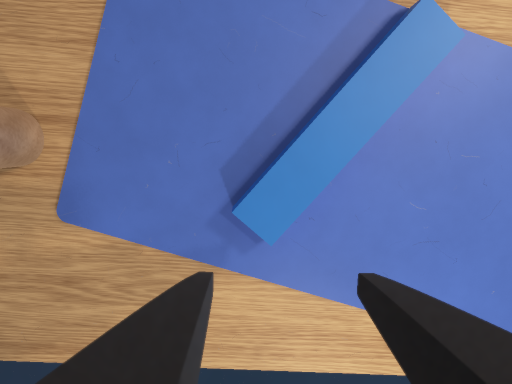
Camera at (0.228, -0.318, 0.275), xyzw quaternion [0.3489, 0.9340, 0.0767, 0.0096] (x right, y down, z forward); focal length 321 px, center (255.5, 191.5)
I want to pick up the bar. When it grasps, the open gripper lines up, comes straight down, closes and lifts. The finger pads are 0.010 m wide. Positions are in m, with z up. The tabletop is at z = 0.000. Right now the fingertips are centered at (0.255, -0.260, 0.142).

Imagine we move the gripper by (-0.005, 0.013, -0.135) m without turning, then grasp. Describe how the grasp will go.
A finger hits the bar on the way in.

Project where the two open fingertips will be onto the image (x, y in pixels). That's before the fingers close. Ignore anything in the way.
(242, 222) and (316, 223)
